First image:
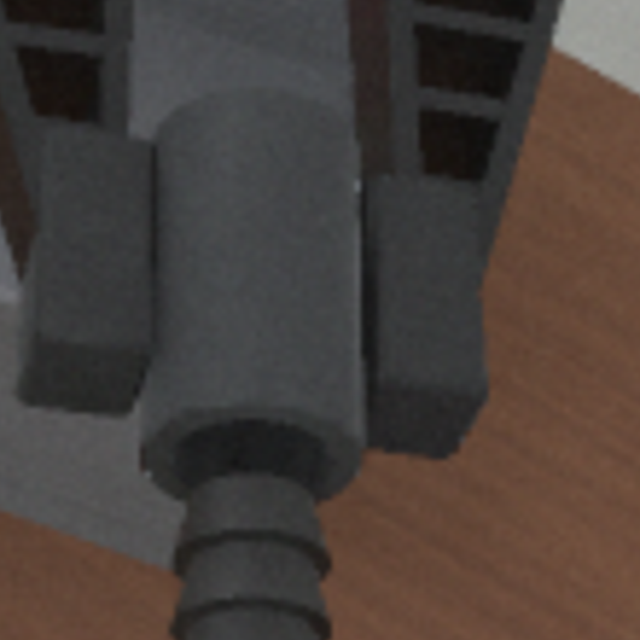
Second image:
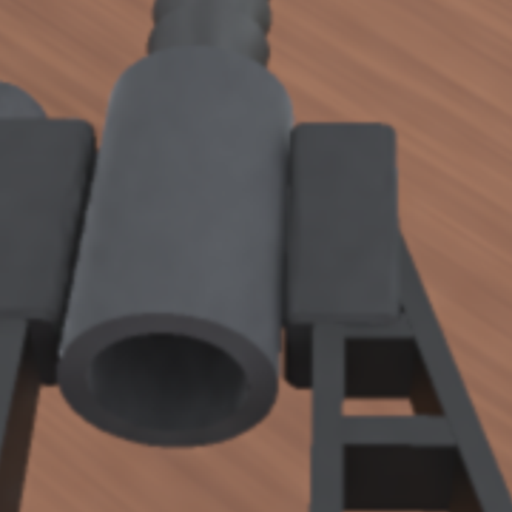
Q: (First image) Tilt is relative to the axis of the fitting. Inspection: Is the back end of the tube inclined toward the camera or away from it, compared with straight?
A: The back end is inclined 2° away from the camera.

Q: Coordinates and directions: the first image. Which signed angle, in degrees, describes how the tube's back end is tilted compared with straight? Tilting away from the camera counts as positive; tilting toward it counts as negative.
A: +2°
